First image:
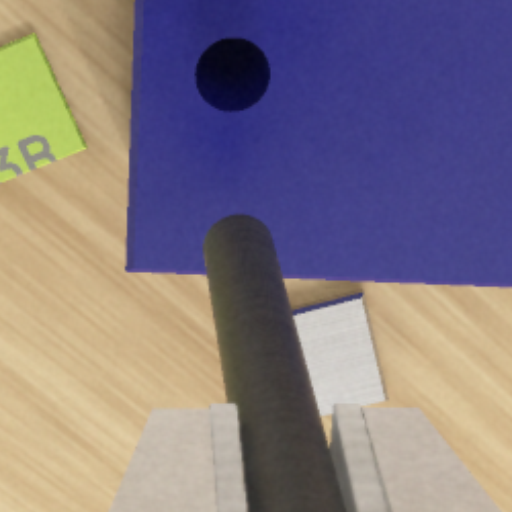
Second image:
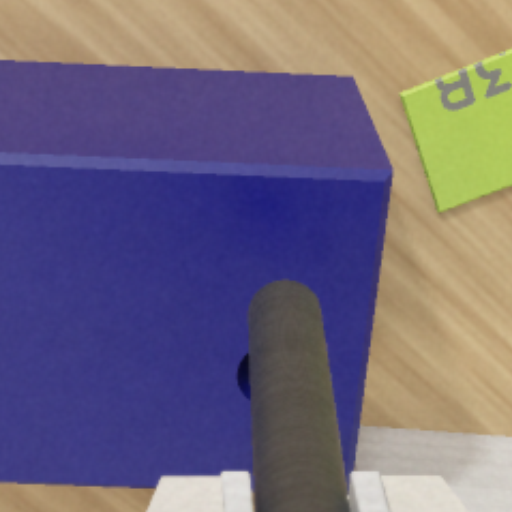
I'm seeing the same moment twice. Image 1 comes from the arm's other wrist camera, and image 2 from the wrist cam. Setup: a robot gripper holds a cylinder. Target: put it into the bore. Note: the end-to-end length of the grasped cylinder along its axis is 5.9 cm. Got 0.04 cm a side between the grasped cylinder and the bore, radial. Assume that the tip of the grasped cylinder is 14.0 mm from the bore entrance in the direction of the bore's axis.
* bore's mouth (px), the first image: [232, 75]
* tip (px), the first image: [238, 247]
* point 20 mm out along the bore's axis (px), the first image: [242, 138]
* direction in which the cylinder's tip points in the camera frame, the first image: [-0.04, -0.52, 0.85]
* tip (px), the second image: [284, 314]
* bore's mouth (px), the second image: [272, 375]
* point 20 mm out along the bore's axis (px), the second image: [285, 464]
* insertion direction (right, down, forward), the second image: [0.00, -0.52, 0.85]
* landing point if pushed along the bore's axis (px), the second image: [274, 260]
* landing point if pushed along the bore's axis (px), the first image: [231, 196]
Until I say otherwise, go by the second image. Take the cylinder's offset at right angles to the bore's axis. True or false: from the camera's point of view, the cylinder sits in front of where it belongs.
True
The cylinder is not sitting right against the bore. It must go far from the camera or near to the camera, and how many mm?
Far from the camera, by 13.5 mm.
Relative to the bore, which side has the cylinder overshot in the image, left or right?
Right
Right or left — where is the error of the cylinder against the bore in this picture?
Right
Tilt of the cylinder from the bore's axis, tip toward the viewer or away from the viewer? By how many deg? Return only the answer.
0°
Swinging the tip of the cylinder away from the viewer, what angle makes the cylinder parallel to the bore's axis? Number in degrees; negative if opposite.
0
